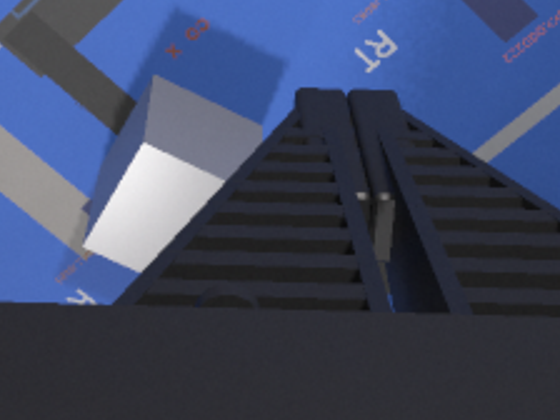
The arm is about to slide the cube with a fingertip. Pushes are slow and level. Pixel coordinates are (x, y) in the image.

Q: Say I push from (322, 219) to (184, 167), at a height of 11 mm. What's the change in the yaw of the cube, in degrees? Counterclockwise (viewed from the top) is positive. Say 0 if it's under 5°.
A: 0
